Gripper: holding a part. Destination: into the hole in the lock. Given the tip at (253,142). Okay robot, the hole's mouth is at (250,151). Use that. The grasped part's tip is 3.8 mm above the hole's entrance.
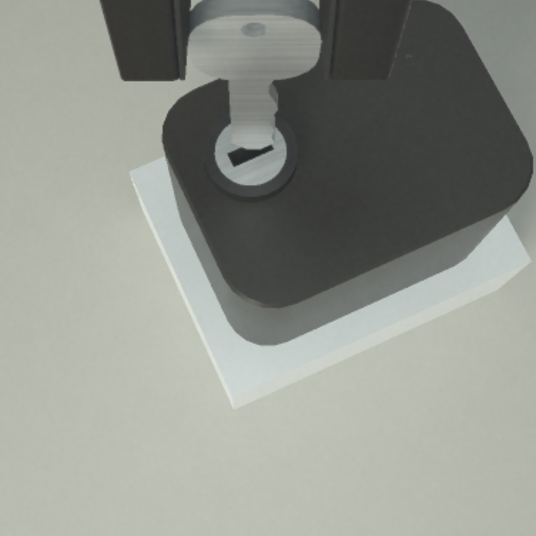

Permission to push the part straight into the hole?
No. Turn the part 25 degrees counterclockwise, as seen from its upper end. Move the part 0.6 mm left. Then slide it straight in.

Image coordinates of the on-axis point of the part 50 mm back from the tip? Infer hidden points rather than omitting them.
(254,3)

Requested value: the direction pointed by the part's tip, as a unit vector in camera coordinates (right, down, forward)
[0.04, 0.19, 0.98]

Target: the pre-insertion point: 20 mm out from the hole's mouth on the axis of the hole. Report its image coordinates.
(251,108)

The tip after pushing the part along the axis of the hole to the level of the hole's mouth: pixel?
(253,150)
